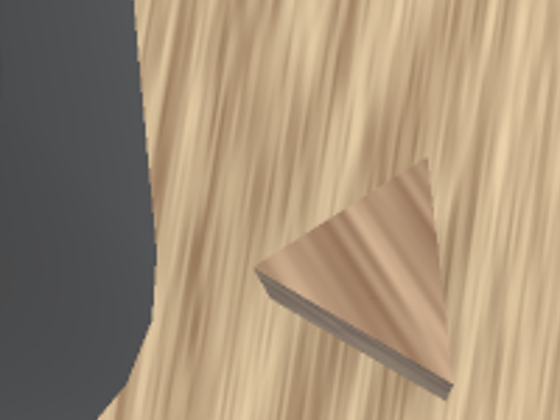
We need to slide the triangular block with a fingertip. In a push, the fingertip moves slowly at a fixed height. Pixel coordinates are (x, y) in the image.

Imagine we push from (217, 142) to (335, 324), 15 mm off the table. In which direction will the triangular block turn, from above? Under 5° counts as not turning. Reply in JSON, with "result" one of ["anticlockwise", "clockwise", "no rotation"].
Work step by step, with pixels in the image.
In the image, it goes mostly down.
The center of mass is at (378, 285).
The push's line passes left of the center of mass.
Pushing down, left of the center of mass, turns it counterclockwise.
Answer: {"result": "anticlockwise"}
